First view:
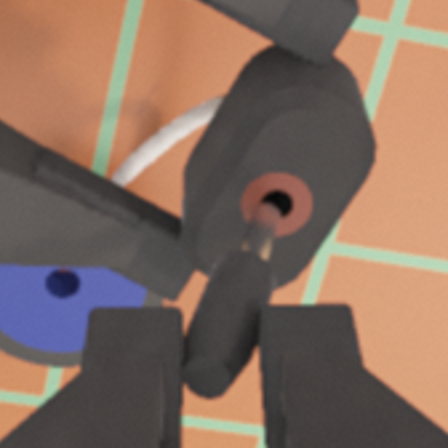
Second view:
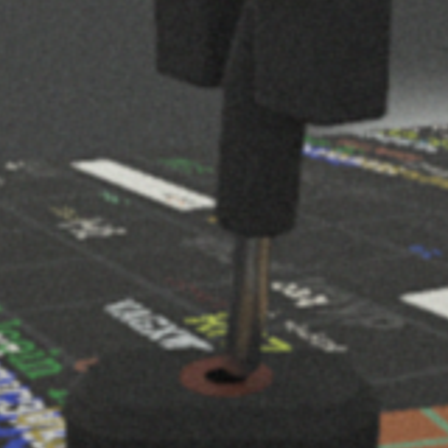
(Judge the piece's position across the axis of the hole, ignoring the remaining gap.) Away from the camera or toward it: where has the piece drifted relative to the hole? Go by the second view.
Toward it
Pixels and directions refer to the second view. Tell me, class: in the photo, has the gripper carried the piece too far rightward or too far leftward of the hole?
It has carried it too far rightward.
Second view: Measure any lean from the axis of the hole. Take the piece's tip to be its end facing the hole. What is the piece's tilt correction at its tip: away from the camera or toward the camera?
The tip needs 12° toward the camera.
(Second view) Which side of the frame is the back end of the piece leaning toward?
Right
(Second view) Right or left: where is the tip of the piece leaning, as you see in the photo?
left
